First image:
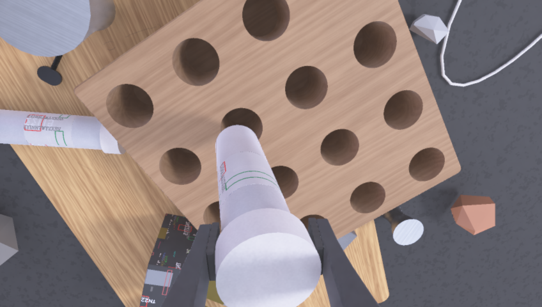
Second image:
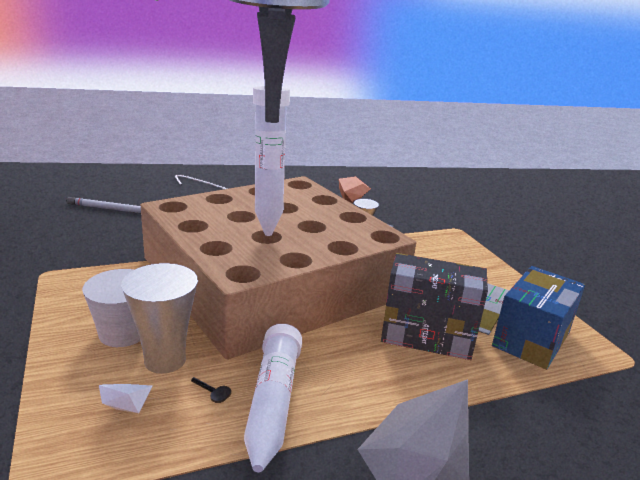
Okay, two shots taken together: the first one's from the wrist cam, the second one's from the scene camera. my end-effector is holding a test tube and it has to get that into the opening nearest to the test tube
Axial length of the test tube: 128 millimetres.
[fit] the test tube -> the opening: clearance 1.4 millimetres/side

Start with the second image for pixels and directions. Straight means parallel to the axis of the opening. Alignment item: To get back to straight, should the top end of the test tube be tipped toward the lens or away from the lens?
The top end should be tipped 4° toward the lens.

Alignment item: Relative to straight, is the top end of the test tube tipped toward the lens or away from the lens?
The top end is tipped 4° away from the lens.

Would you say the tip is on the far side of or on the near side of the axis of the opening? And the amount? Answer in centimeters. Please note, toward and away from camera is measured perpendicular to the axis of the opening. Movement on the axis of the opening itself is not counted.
0.5 cm to the near side

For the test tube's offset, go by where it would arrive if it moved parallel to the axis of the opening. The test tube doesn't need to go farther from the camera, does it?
Yes, it does.

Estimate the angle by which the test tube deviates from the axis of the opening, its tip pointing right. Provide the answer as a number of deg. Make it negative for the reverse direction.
1

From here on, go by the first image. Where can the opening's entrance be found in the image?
(241, 128)

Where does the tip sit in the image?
(234, 133)

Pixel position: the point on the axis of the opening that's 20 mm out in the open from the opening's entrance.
(242, 138)

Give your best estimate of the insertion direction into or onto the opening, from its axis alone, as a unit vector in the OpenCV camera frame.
[-0.11, -0.39, 0.91]

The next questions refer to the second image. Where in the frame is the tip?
(268, 234)

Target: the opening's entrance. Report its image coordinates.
(266, 236)

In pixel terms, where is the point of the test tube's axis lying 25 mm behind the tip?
(269, 208)

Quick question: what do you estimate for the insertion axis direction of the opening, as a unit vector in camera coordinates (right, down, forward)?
[-0.07, 0.89, 0.44]

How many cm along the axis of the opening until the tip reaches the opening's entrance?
0.5 cm

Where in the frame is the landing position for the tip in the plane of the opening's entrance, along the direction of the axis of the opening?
(268, 239)

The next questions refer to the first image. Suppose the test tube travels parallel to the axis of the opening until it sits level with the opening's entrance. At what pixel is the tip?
(234, 131)
